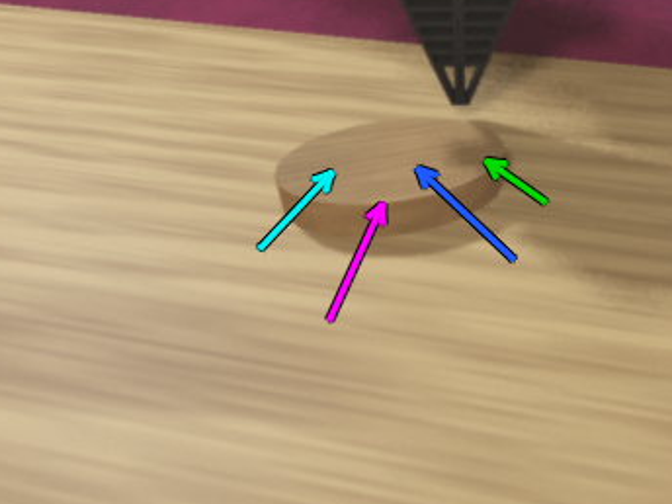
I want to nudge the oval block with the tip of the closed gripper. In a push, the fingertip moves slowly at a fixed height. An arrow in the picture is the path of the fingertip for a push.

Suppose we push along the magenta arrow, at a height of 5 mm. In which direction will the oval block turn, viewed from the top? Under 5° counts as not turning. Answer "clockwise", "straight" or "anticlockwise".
straight
